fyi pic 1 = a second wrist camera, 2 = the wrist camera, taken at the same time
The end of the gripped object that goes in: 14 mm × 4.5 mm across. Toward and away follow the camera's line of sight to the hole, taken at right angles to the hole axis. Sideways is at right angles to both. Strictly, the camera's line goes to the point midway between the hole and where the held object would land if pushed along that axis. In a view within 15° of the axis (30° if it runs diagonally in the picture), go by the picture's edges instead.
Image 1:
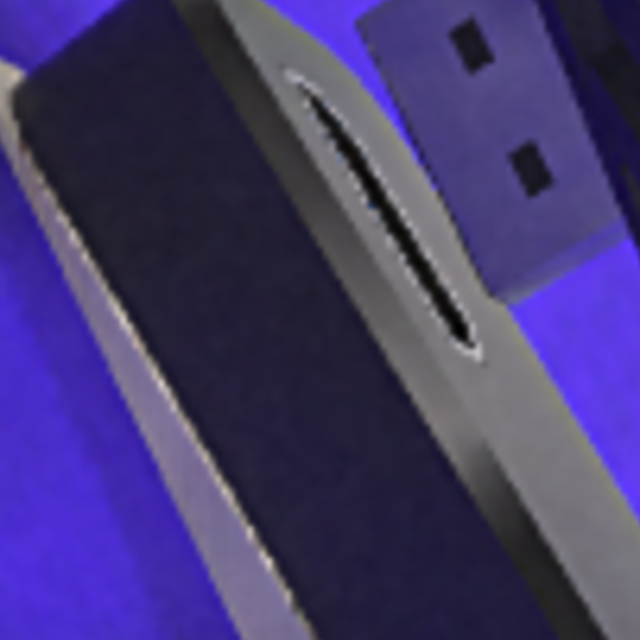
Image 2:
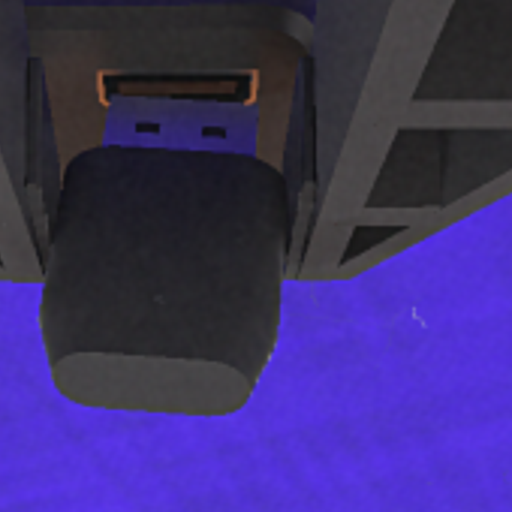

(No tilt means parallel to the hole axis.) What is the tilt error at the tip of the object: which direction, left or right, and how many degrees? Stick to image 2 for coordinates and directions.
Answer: Right, 5.6°
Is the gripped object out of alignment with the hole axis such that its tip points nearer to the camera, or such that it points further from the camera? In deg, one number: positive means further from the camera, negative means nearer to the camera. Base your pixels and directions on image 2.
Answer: -0.2
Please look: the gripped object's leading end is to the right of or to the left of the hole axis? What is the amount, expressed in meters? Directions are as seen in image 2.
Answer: Right, 0.0007 m
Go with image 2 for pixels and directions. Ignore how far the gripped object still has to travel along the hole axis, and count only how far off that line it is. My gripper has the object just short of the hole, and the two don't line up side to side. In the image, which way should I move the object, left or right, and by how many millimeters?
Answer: Left, 0.7 mm
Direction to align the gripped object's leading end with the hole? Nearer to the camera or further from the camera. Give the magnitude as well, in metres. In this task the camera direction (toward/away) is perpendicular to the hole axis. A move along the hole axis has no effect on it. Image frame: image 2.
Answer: Nearer, 0.0003 m
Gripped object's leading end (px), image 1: (436, 171)
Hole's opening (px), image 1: (391, 220)
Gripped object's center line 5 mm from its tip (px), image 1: (532, 112)
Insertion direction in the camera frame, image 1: [-0.81, 0.53, 0.25]
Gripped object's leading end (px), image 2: (184, 117)
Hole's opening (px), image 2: (177, 94)
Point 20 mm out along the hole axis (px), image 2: (178, 249)
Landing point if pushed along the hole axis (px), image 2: (184, 96)
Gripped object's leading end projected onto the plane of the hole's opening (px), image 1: (386, 209)
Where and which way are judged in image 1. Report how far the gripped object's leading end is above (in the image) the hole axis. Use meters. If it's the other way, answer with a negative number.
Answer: 0.0005
